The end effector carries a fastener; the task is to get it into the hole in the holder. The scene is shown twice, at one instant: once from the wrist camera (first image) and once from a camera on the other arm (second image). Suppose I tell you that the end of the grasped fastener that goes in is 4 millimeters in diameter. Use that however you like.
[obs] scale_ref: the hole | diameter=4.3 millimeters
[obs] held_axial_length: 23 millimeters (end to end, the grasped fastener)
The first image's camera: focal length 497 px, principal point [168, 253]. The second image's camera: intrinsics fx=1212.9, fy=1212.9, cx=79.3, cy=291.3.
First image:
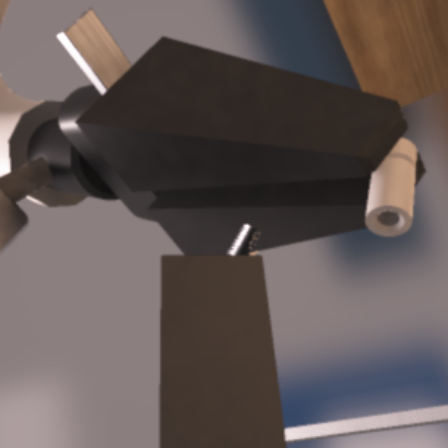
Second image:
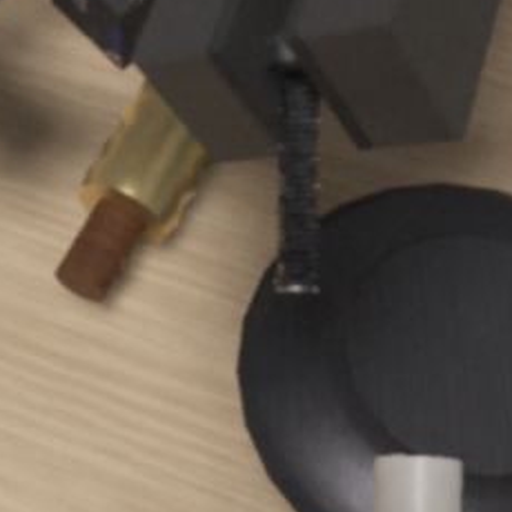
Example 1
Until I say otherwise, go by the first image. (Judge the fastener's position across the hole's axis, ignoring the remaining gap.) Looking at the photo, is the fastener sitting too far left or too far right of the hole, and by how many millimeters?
Too far left, 25.5 mm

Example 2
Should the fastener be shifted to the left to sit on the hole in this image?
No

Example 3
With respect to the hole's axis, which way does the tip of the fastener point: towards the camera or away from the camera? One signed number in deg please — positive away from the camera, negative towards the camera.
-3

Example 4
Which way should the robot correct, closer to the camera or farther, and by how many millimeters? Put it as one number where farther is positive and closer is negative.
+2.9 mm

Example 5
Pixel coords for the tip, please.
[251, 231]

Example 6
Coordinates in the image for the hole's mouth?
[388, 221]

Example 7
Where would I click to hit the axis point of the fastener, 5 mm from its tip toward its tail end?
[240, 249]

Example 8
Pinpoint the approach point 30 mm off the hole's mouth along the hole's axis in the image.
[374, 345]

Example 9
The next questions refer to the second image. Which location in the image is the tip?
[296, 291]

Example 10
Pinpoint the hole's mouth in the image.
[417, 460]

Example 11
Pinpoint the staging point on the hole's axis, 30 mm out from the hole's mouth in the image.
[420, 184]

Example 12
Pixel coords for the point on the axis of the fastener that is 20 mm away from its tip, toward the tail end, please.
[300, 72]

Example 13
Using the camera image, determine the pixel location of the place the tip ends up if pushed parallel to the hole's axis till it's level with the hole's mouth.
[291, 430]

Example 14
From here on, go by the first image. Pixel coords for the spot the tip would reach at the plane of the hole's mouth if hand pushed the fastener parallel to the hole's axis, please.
[265, 189]

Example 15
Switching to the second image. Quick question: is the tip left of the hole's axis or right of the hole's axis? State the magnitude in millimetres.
Left, 11.8 mm
